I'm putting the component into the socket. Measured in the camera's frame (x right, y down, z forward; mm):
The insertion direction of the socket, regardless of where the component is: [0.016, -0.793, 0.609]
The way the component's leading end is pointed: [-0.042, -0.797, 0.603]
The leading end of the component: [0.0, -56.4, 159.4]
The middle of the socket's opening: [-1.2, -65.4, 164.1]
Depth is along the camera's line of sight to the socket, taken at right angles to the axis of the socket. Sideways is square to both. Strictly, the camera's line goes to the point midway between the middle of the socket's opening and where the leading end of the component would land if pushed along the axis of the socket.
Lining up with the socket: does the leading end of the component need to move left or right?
left
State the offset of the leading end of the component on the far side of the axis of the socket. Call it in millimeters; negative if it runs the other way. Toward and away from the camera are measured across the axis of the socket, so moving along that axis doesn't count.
2
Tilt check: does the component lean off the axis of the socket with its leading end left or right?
left
